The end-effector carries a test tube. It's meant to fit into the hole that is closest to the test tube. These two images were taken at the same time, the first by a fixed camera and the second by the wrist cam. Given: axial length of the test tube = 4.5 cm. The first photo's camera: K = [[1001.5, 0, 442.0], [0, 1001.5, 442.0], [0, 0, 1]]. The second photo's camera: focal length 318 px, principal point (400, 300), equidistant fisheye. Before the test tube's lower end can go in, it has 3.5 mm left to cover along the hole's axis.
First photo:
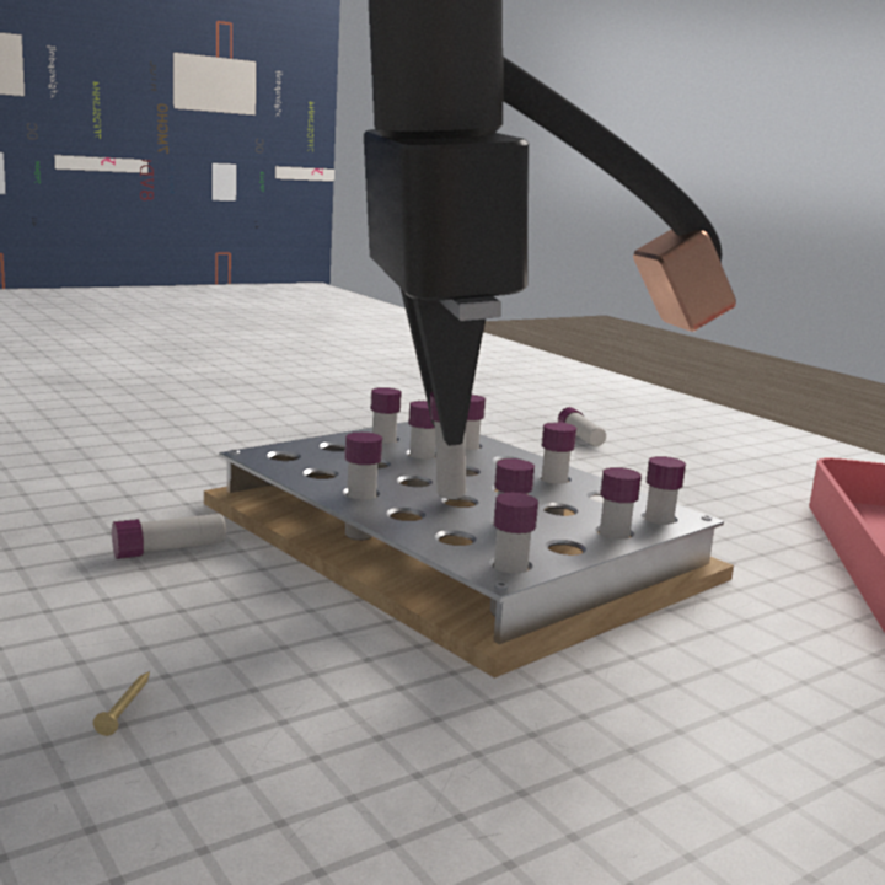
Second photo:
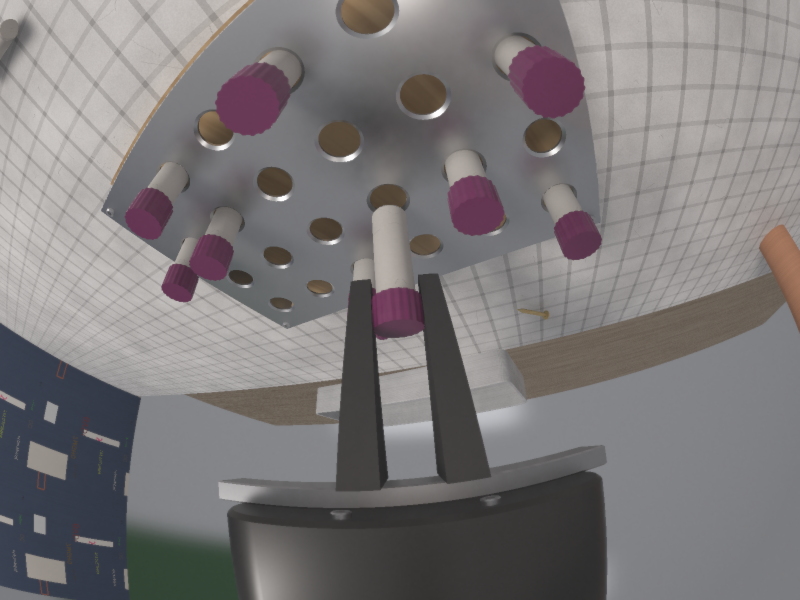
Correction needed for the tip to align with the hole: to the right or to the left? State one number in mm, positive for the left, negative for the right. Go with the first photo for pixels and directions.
-4

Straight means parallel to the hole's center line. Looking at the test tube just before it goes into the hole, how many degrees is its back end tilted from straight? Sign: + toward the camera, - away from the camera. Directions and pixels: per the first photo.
+5°

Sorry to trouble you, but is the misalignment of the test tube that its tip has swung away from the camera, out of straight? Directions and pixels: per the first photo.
Yes

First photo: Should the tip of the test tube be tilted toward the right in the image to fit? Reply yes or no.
no

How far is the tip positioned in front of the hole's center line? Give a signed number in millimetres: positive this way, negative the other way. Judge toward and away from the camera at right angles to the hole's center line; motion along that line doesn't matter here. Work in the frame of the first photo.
+1
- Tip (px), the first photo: (451, 493)
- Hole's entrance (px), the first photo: (460, 501)
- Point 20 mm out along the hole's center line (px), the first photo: (463, 457)
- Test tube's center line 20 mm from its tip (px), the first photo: (450, 450)
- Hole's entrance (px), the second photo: (388, 200)
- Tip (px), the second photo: (388, 215)
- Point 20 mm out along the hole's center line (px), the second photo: (388, 239)
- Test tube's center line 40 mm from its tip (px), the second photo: (397, 313)
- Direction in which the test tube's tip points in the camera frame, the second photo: [-0.09, -0.90, 0.44]
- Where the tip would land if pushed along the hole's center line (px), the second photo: (388, 209)
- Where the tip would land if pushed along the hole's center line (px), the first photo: (451, 501)
